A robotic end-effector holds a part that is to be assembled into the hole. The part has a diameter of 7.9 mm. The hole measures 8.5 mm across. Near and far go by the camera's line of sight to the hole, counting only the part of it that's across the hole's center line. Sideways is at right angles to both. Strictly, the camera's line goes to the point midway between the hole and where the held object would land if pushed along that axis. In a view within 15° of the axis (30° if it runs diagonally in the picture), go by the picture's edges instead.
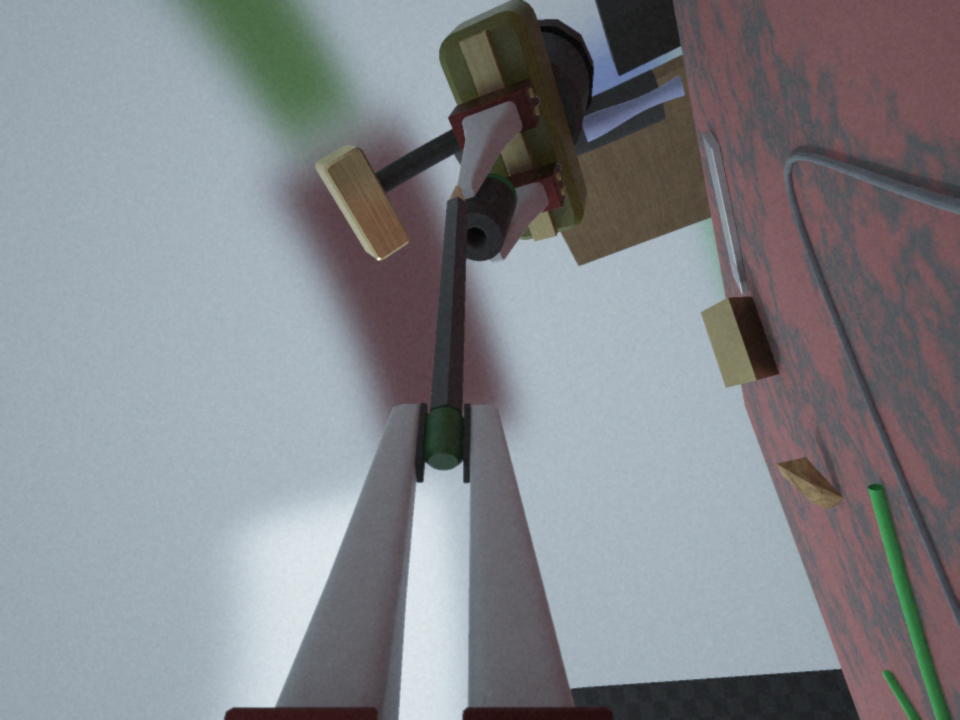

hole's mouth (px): (475, 237)
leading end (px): (458, 183)
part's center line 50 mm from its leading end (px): (453, 264)
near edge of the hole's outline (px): (479, 229)
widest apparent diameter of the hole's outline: 22 px
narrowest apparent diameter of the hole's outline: 18 px
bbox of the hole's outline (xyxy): [464, 227, 486, 246]
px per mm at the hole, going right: 2.6
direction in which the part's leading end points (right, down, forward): [0.00, -0.71, 0.71]
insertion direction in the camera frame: [0.21, -0.68, 0.70]
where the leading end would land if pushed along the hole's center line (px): (461, 177)
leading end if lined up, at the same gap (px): (472, 243)

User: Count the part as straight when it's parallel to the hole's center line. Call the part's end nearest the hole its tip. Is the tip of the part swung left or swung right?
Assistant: It's swung left.

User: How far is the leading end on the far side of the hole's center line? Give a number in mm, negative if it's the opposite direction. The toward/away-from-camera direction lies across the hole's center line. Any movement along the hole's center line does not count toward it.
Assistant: -19.9

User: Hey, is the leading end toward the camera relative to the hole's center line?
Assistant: yes
